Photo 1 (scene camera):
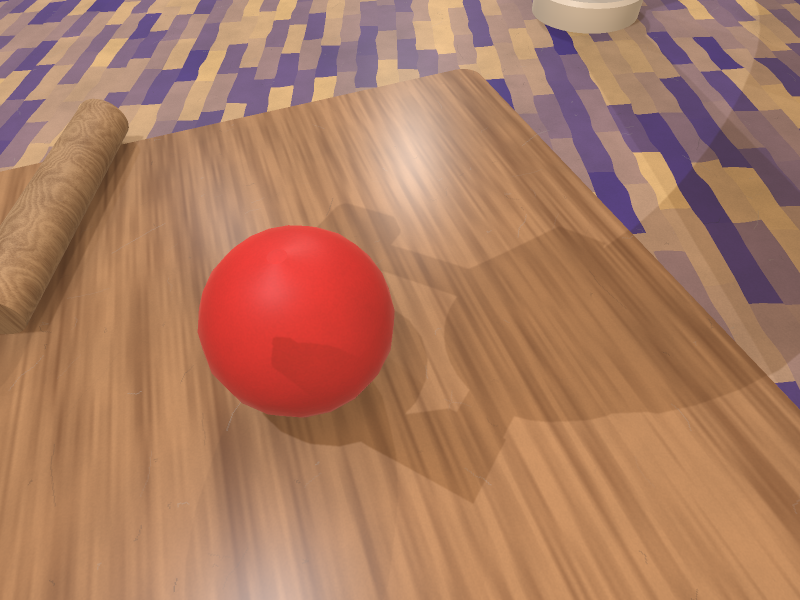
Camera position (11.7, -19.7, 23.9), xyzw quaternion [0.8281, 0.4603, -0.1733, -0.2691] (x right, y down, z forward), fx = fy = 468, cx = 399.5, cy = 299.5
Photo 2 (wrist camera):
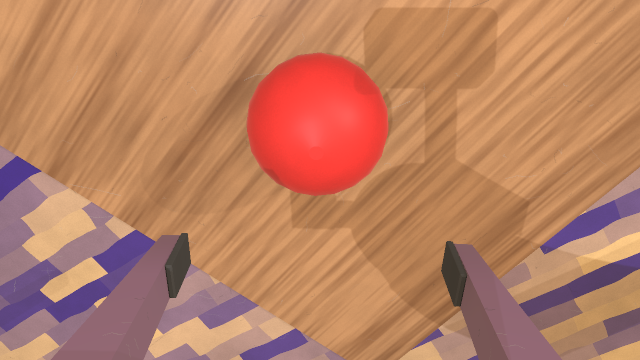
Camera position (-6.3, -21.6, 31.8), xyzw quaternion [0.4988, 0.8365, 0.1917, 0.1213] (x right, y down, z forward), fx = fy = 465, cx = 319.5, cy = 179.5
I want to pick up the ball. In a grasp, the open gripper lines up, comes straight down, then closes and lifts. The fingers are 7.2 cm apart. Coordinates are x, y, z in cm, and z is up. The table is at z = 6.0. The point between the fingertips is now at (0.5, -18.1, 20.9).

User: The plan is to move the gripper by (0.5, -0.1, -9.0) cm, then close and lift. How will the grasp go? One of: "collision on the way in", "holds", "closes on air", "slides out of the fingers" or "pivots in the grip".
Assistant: slides out of the fingers

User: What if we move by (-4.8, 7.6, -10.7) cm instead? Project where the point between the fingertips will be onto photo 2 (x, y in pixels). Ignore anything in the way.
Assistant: (506, 113)

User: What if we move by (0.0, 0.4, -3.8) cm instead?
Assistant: (328, 194)

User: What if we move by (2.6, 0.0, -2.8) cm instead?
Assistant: (283, 258)

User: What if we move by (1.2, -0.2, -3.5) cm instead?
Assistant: (299, 216)
